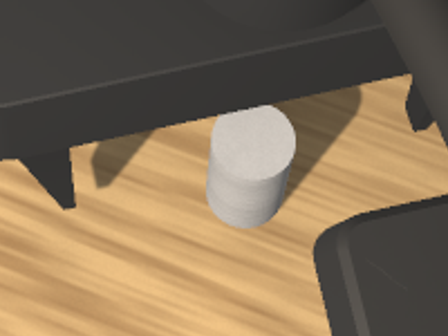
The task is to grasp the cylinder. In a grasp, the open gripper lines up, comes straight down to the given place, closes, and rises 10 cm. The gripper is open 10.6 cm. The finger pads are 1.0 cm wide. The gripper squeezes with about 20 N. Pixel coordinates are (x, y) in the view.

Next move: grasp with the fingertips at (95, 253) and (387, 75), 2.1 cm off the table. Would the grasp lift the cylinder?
Yes
